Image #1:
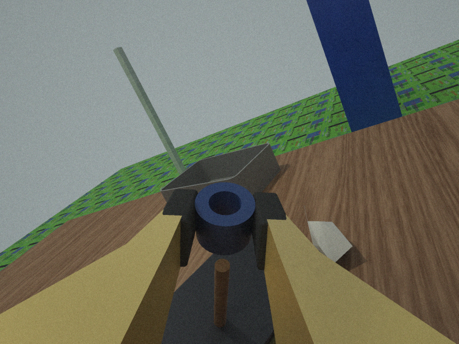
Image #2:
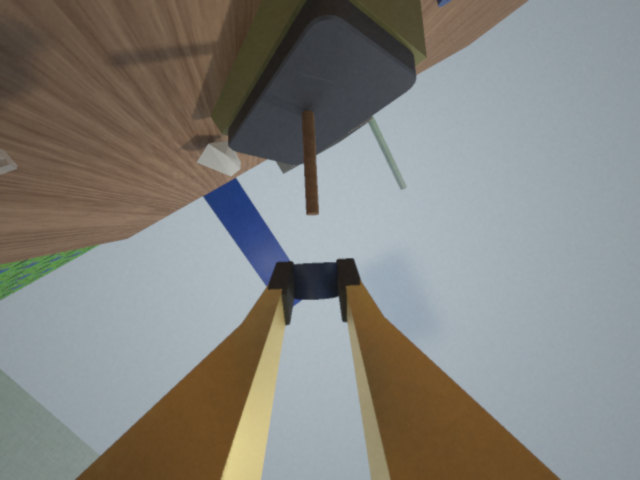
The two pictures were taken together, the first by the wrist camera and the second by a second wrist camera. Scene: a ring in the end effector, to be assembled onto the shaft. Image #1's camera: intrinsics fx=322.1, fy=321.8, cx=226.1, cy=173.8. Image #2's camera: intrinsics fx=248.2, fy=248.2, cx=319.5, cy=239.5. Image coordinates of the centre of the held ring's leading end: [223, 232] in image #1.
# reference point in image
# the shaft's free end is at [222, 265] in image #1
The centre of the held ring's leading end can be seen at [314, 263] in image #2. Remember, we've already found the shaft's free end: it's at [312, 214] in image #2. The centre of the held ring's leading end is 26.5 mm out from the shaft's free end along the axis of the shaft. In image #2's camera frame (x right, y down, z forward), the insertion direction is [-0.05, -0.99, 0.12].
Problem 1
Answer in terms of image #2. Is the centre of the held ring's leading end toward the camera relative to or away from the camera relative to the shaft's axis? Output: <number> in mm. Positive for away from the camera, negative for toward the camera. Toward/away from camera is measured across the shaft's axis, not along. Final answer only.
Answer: -1.6
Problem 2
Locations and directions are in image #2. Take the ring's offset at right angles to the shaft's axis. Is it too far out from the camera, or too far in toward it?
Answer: Too far in toward the camera, 1.6 mm.
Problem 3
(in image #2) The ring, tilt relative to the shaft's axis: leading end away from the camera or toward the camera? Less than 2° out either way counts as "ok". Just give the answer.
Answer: ok
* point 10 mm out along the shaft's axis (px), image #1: [222, 252]
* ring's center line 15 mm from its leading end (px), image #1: [224, 207]
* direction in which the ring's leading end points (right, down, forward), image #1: [-0.04, 0.75, 0.66]
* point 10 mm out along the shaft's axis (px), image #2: [313, 232]
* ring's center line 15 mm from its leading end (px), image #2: [316, 292]
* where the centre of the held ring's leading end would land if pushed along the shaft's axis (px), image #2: [312, 213]
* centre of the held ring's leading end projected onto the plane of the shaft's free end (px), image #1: [222, 268]
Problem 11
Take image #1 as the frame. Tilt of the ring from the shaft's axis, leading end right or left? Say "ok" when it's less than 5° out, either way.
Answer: ok
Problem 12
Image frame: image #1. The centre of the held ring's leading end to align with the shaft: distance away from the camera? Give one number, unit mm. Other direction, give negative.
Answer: +1.6
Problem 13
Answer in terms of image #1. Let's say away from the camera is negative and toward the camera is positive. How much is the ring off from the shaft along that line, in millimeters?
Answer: +1.6 mm
